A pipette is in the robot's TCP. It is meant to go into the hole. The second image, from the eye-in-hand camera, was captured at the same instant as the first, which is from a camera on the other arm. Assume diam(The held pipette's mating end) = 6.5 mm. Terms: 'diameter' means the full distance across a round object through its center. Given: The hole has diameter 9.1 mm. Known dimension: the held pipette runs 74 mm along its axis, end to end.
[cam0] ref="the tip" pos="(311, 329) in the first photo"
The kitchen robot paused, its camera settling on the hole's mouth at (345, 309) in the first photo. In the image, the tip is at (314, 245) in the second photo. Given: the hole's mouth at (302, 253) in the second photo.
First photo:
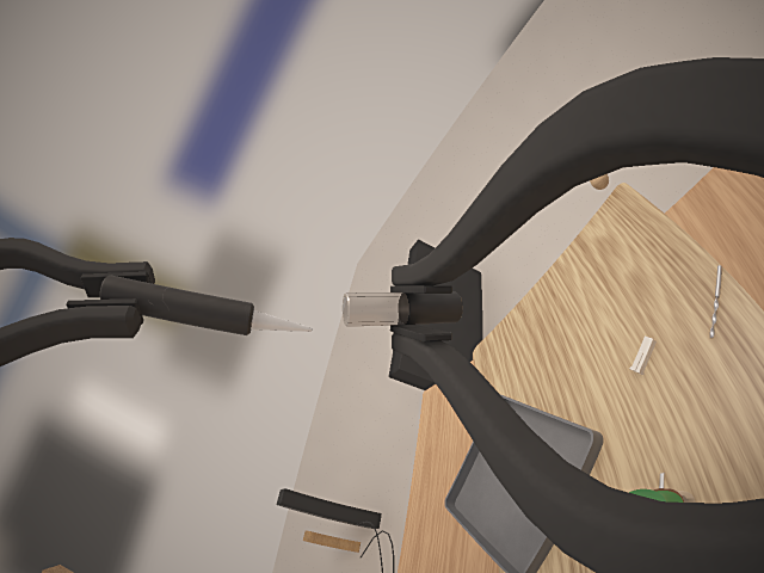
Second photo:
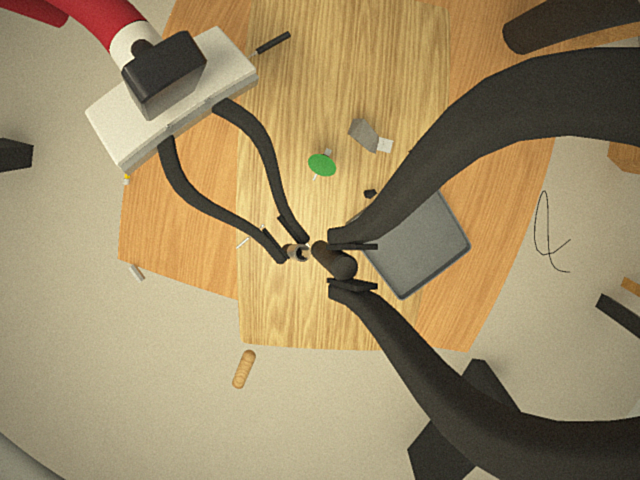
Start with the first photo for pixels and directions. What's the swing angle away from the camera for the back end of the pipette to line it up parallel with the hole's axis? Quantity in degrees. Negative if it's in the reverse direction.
+2
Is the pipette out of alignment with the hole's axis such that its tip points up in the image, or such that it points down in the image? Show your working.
Tip at (311, 329)
50 mm back along its center line: (167, 303)
If it were straight, that would be at (166, 330)
The difference has a component of 26.7 px up in the image
At about 3.03 px/mm, that's 26.7 / 3.03 = 8.8 mm
Its back end leans asin(8.8 / 50) = 10° that way, so its tip points down in the image
Answer: Down
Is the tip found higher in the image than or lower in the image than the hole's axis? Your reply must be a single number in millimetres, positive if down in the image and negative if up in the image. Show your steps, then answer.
Tip at (311, 329), hole at (345, 309)
Gap along the axis ≈ 11.9 mm
Pushed straight in, it lands at (346, 328)
Its miss has a component of 19.4 px down in the image
Scale that way ≈ 2.91 px/mm
Offset = 19.4 / 2.91 = 6.7 mm
Answer: +6.7
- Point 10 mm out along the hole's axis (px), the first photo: (316, 309)
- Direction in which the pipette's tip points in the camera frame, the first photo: [0.94, 0.18, 0.30]
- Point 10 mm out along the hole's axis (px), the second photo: (306, 253)
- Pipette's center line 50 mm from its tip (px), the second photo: (331, 258)
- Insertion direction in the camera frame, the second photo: [-0.32, 0.00, 0.95]
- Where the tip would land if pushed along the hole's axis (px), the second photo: (308, 245)
